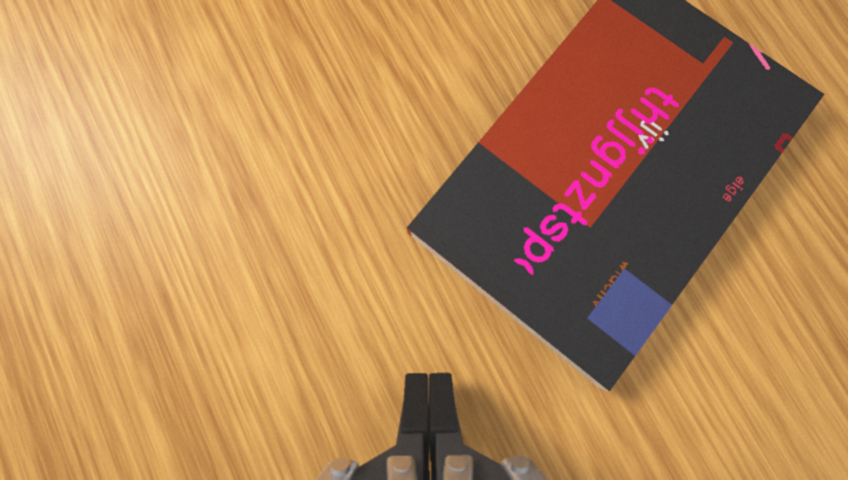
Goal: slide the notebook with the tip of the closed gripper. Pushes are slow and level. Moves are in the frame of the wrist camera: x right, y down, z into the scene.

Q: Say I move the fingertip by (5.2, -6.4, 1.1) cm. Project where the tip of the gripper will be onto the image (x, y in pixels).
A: (572, 215)

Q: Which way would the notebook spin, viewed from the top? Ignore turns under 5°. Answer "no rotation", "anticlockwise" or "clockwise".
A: no rotation
